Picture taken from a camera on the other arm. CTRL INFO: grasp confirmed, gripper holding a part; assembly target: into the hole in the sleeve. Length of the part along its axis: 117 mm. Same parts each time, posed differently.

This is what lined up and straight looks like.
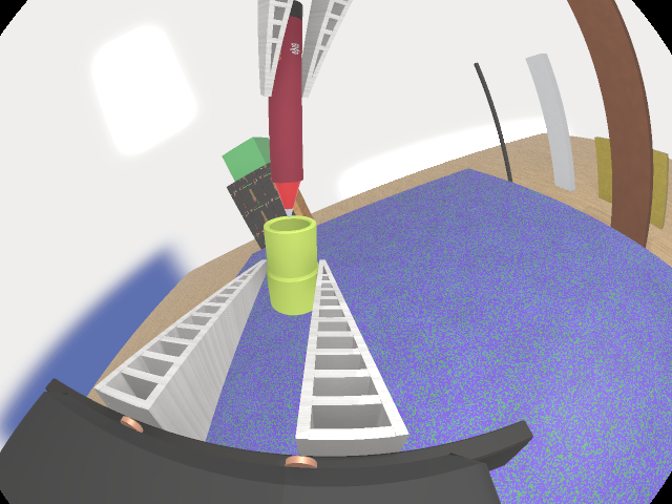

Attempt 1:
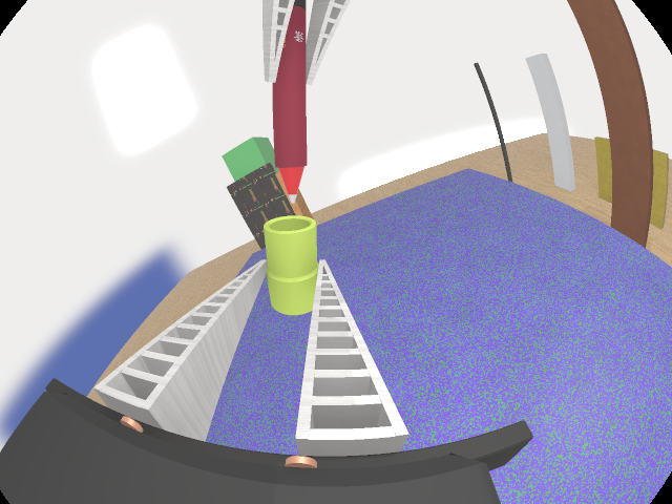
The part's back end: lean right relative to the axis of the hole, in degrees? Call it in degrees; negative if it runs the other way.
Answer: -0.3

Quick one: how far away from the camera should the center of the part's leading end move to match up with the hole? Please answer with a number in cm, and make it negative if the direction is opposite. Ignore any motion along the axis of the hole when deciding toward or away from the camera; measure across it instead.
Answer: -0.1

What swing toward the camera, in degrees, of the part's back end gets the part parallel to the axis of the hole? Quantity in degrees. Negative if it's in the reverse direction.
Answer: -0.1

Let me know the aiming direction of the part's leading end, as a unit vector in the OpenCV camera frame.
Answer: [0.01, 0.88, 0.47]

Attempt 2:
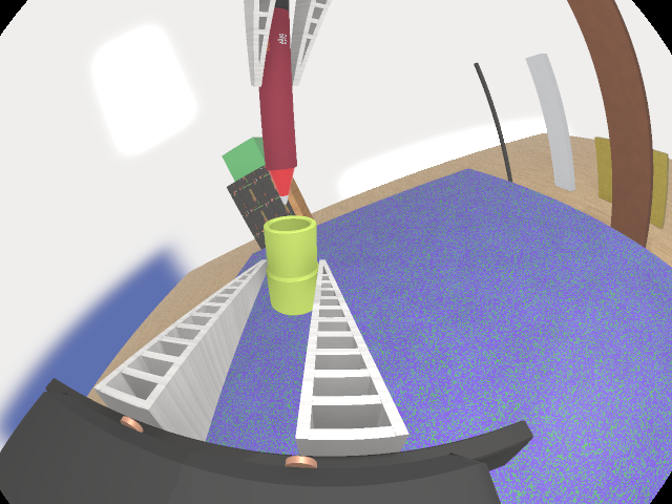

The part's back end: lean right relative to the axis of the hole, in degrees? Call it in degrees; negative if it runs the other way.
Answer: -2.6

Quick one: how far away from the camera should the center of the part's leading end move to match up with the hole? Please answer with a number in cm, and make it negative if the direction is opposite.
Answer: -0.4

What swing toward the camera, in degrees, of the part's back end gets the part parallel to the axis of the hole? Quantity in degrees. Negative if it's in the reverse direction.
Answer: -1.3

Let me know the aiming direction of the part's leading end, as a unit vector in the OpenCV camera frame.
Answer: [0.04, 0.87, 0.50]

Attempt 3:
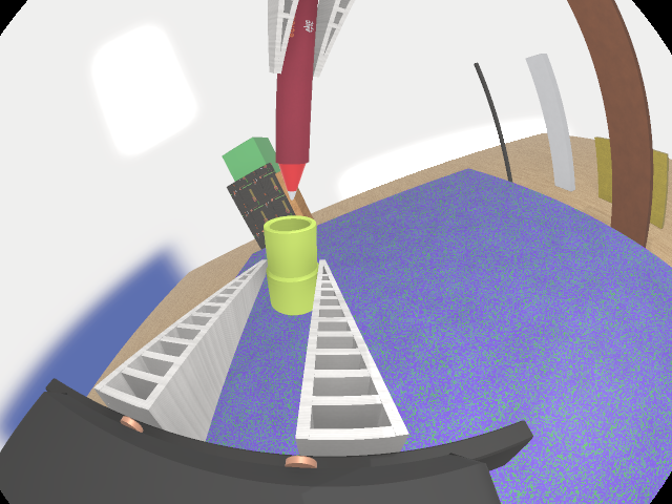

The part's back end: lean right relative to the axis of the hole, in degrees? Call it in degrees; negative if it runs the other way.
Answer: 2.5

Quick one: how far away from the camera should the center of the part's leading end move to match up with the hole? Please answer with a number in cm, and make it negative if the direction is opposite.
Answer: 0.1

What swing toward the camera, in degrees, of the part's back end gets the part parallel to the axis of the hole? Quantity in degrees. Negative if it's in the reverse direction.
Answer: -4.9

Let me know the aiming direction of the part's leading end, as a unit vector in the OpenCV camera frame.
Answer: [-0.06, 0.84, 0.54]

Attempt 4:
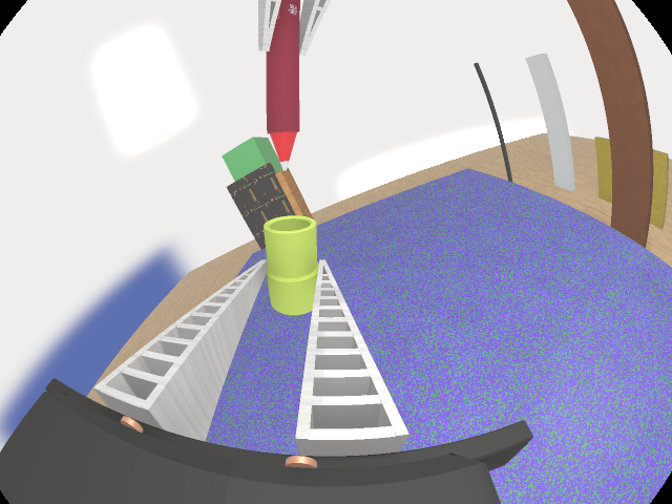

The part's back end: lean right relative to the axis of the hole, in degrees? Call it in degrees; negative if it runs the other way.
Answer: -0.1

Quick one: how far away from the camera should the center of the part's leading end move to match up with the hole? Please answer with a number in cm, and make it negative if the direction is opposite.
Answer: -0.2

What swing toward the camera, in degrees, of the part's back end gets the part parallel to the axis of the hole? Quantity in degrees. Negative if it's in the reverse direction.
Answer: -0.1

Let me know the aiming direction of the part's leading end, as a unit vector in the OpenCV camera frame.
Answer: [0.00, 0.88, 0.47]

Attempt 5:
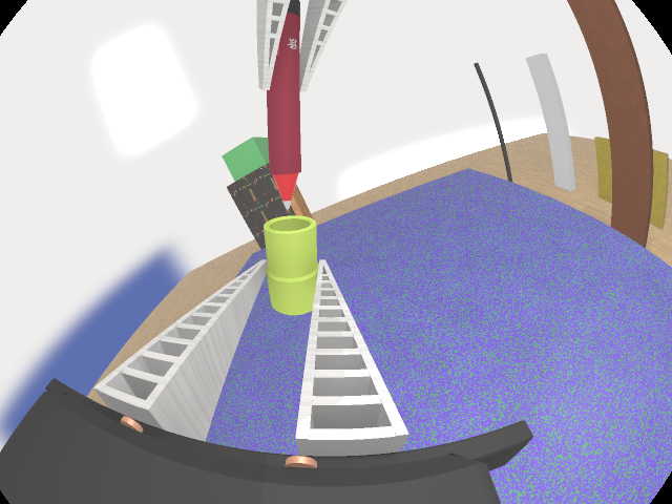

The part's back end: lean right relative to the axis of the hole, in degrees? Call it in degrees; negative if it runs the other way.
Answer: -0.2

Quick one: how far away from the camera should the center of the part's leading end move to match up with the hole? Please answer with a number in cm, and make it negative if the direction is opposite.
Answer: -0.3

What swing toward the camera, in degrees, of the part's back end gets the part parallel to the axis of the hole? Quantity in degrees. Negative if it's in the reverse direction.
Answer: 0.0

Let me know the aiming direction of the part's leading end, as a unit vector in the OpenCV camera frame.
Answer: [0.00, 0.88, 0.47]

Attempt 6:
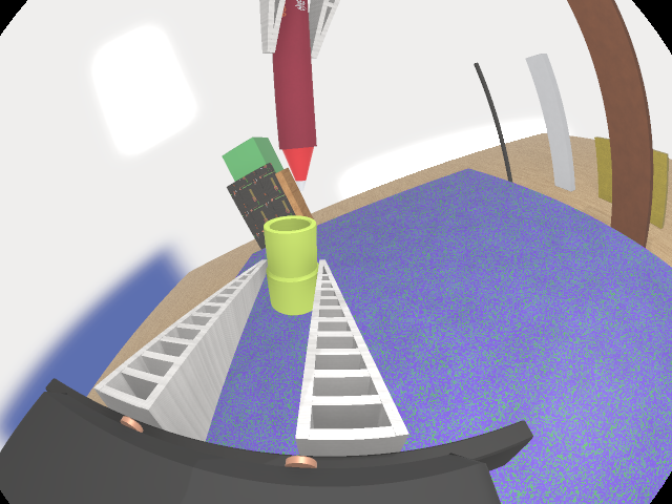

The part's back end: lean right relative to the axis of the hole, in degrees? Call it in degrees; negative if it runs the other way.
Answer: -3.2

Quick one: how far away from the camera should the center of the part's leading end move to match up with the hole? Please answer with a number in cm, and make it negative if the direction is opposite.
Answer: 1.5

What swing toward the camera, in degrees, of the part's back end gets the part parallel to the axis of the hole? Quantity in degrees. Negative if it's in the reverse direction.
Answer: -0.1

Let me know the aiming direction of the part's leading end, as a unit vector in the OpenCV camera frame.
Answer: [0.06, 0.88, 0.48]

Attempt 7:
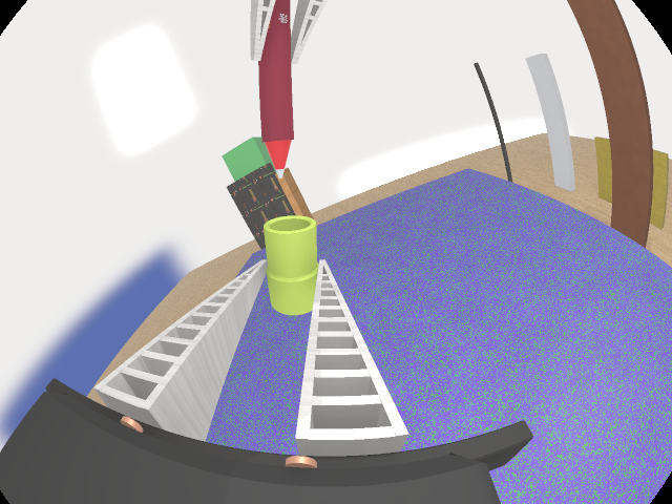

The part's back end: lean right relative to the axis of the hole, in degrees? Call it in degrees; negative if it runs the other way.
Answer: -1.6

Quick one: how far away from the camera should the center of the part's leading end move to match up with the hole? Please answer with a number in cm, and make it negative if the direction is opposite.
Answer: -0.4

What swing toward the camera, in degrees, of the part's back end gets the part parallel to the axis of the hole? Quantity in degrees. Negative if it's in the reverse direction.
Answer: 0.4

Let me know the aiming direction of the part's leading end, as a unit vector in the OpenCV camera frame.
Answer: [0.03, 0.88, 0.47]
